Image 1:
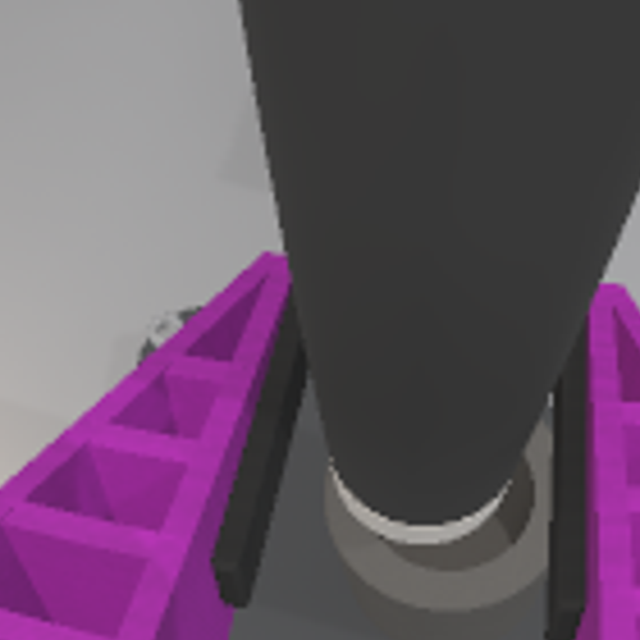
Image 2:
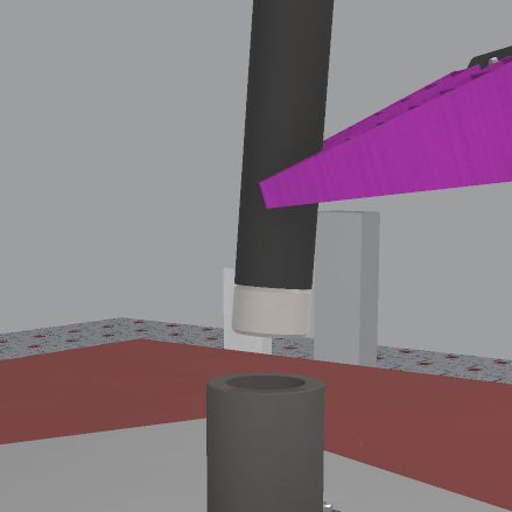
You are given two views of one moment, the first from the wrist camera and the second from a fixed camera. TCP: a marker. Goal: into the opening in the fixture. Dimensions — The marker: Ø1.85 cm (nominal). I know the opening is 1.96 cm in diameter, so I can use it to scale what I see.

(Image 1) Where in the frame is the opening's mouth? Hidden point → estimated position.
(449, 491)
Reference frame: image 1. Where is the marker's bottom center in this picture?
(421, 461)
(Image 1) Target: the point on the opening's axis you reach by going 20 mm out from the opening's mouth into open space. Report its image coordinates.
(452, 434)
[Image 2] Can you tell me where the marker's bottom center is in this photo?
(269, 334)
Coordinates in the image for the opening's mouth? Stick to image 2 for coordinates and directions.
(265, 382)
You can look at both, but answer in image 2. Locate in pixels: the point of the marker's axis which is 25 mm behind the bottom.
(277, 229)
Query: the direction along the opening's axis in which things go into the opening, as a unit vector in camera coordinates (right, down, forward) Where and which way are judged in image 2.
[0.00, 0.98, 0.21]
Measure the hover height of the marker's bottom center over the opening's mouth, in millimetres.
12
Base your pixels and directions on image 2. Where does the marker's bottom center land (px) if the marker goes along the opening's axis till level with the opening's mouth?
(269, 384)
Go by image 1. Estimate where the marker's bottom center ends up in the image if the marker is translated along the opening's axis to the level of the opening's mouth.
(422, 493)
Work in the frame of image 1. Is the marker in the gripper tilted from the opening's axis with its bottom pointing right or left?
left
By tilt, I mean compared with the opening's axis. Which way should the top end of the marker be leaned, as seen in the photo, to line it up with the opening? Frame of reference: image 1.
Left
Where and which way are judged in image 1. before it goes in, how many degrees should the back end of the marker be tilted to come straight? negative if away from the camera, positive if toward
-4.4°
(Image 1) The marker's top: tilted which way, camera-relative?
Toward the camera.
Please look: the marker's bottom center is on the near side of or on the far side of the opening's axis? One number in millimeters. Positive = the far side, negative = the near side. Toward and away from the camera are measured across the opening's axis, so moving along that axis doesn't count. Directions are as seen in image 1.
0
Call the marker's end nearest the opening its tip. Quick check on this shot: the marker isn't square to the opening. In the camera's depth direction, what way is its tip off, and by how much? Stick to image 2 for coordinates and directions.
Toward the camera, 3.0°
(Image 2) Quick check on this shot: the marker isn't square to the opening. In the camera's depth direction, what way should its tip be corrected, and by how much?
Away from the camera, 3.0°
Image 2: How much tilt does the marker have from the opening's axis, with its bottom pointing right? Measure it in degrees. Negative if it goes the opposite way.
-3.8
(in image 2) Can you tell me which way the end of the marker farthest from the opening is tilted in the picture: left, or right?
Right
